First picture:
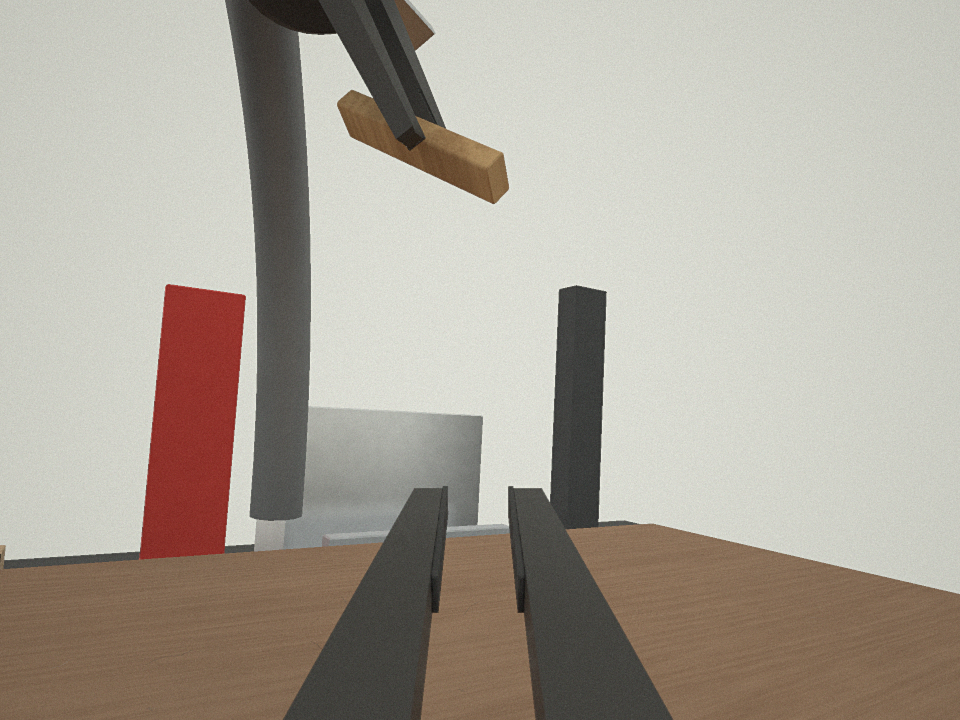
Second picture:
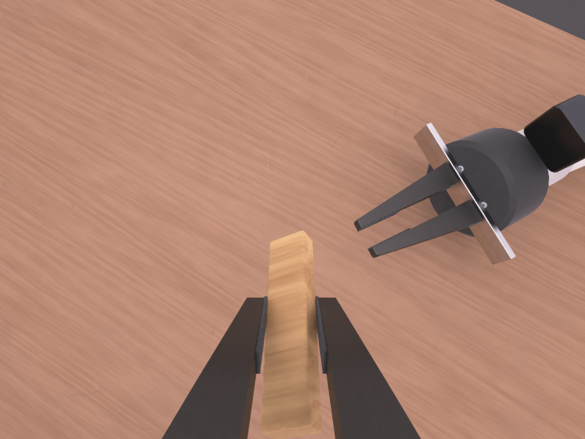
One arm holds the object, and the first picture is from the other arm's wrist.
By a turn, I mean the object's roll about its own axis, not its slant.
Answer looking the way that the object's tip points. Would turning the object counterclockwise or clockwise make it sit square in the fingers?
Clockwise

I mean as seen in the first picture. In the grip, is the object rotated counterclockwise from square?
No

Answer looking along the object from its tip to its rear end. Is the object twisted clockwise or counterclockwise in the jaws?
Clockwise

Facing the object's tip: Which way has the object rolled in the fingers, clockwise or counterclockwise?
Clockwise
